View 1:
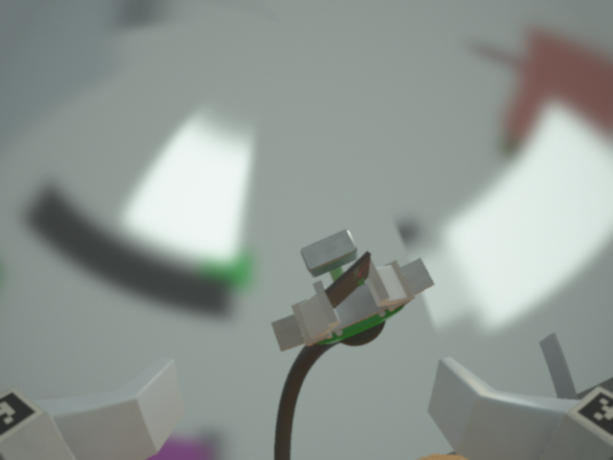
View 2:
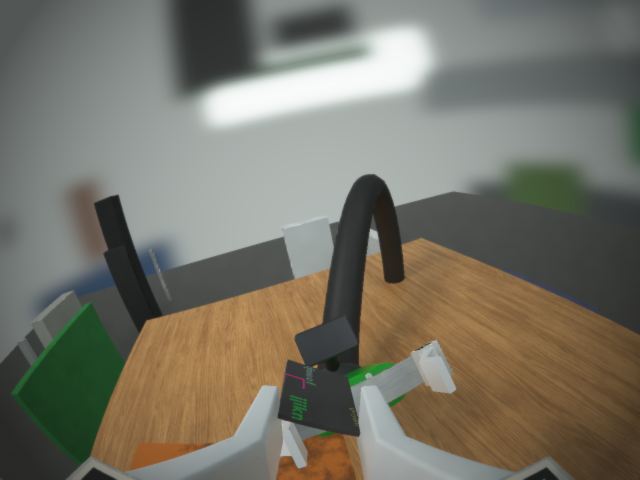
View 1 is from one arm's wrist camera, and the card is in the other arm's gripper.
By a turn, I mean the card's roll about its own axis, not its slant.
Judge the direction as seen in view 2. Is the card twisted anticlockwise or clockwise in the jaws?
clockwise
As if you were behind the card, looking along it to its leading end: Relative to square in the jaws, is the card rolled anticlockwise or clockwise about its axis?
clockwise
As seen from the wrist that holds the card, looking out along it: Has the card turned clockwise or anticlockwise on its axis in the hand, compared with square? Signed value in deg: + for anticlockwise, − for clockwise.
-20
